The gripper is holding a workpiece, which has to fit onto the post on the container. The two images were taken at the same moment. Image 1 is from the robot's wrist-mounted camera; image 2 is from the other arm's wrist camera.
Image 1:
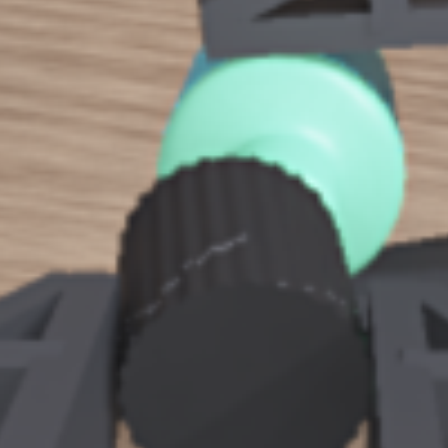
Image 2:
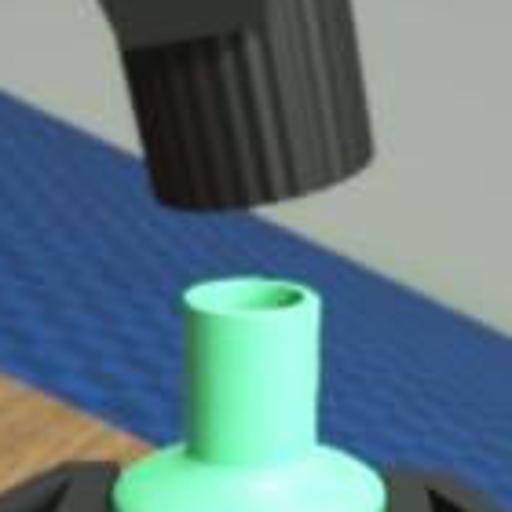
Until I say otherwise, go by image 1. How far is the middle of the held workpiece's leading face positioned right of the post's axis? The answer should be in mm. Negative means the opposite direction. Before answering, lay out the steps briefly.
Leading end at [230, 256], post at [274, 230]
Gap along the axis ≈ 8.5 mm
Pushed straight on, it lands at [236, 224]
Its miss has a component of 38.9 px left
Scale that way ≈ 12.68 px/mm
Offset = 38.9 / 12.68 = 3.1 mm
Final answer: -3.1

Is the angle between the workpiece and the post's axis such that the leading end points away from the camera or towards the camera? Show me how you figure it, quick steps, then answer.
Leading end at [230, 256]
10 mm back along its center line: [238, 325]
If it were straight, that would be at [221, 299]
The difference has a component of 23.7 px away from the camera
At about 13.66 px/mm, that's 23.7 / 13.66 = 1.7 mm
Its rear end leans asin(1.7 / 10) = 10° that way, so its leading end points towards the camera
Final answer: Towards

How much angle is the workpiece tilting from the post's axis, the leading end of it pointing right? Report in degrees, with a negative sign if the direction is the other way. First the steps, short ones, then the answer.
Leading end at [230, 256]
10 mm back along its center line: [238, 325]
If it were straight, that would be at [221, 299]
The difference has a component of 20.6 px right
At about 14.5 px/mm, that's 20.6 / 14.5 = 1.4 mm
Its rear end leans asin(1.4 / 10) = 8° that way, so its leading end points left
Final answer: -8
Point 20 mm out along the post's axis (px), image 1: [264, 313]
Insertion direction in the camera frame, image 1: [0.01, -0.36, 0.93]
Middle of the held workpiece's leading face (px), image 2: [263, 173]
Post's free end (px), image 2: [251, 296]
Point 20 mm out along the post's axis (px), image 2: [253, 11]
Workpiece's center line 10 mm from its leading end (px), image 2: [236, 35]
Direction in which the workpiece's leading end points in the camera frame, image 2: [0.18, 0.86, 0.48]
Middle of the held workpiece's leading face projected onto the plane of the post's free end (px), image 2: [262, 286]
